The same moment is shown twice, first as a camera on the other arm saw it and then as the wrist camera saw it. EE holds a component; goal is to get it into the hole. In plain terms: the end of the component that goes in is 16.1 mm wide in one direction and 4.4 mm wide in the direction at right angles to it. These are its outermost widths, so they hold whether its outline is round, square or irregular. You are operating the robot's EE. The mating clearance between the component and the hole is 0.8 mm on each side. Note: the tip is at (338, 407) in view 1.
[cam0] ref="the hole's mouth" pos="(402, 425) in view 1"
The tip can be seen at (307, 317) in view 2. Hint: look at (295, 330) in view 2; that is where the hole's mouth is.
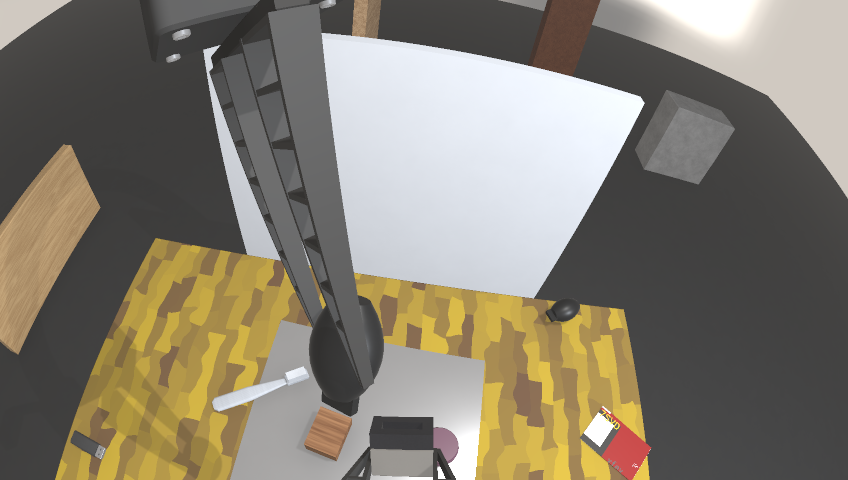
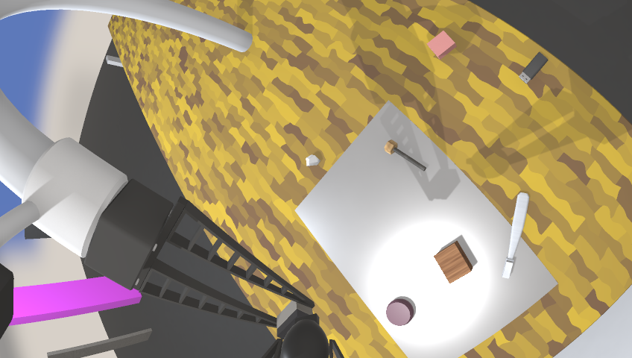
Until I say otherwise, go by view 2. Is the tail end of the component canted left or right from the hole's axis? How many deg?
7° left
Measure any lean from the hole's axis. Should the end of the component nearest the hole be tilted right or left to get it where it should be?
left
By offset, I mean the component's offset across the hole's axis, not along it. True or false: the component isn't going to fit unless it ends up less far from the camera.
False
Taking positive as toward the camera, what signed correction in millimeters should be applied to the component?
-25.4 mm
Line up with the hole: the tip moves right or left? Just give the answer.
Left
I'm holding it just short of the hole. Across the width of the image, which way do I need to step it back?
To the left.
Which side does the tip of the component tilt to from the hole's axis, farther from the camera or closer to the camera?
Closer
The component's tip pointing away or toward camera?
toward
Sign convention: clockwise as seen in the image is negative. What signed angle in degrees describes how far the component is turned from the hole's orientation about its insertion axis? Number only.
-28
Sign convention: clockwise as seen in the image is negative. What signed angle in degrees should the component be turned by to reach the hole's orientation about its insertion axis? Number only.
28
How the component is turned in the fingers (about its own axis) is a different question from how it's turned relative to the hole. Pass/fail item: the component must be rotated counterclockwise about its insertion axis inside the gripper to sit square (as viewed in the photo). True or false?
False
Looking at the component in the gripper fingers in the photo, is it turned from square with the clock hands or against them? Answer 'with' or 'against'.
against
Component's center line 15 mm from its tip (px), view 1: (342, 376)
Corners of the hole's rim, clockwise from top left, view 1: (382, 421), (422, 422), (422, 429), (381, 428)
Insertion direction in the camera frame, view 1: [0.00, 0.99, 0.11]
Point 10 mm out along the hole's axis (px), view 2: (295, 339)
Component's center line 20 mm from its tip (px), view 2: (305, 341)
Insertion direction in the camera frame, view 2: [-0.09, -0.32, 0.94]
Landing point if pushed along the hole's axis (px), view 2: (305, 305)
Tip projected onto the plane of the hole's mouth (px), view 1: (341, 433)
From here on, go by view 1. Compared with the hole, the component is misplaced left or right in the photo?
Left
